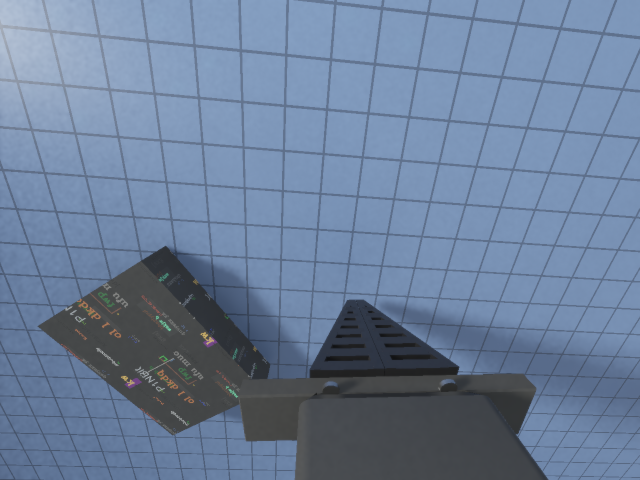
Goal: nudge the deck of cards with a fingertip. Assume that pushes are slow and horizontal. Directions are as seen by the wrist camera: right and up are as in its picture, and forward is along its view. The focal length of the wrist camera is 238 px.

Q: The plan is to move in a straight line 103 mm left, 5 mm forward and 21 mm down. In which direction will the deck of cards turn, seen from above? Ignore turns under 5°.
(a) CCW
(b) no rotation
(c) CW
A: a
